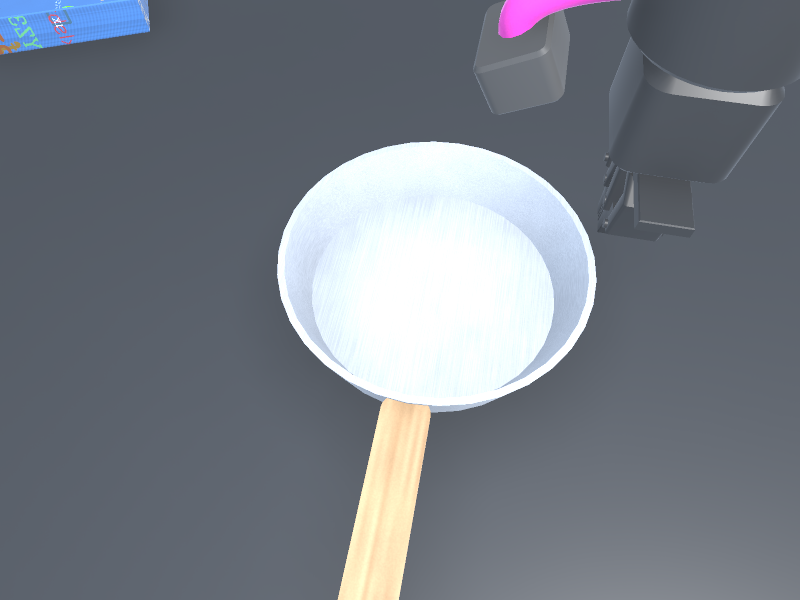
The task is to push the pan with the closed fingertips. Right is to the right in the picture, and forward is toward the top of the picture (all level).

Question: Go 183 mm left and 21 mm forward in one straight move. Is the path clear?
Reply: No
